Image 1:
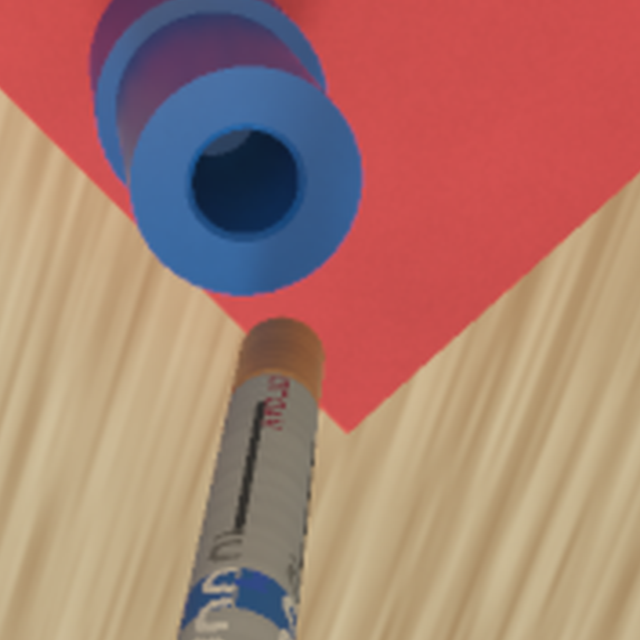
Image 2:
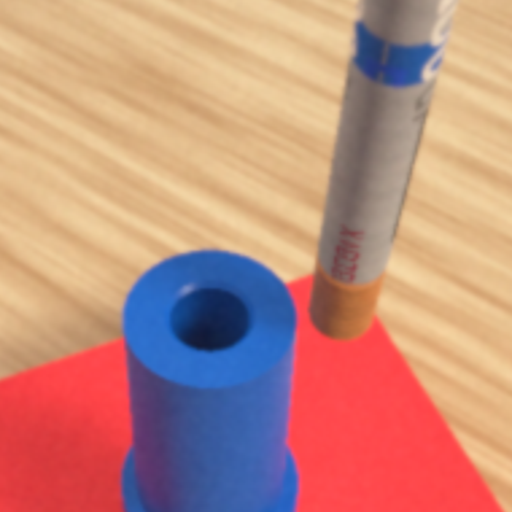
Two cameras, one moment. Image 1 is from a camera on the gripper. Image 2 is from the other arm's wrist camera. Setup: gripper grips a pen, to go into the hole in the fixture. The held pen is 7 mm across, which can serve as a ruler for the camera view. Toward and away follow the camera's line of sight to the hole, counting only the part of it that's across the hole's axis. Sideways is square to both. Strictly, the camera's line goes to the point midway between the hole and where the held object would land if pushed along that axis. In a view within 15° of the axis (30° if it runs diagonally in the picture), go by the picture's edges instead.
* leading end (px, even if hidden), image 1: (282, 352)
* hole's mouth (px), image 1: (246, 183)
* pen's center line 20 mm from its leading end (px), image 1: (266, 451)
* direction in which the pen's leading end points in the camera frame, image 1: [0.17, -0.38, 0.91]
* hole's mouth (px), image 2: (209, 315)
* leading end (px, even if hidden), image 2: (339, 315)
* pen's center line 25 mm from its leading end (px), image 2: (366, 189)
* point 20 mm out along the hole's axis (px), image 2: (209, 190)
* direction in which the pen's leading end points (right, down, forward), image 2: [0.02, 0.49, 0.87]
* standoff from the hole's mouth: 3 mm
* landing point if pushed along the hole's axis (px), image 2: (337, 330)
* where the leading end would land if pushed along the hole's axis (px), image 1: (278, 342)

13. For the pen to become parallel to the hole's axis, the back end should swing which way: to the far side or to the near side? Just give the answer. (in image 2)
far side

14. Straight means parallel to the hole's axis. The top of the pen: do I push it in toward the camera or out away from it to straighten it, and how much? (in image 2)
Out away from the camera, 11 degrees

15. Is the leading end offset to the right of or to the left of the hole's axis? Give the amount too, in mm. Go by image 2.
right, 14 mm

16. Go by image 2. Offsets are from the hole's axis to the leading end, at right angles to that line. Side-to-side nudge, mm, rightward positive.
-14 mm

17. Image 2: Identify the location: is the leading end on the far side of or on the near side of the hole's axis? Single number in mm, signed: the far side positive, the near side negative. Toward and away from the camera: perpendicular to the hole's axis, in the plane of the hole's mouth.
-1
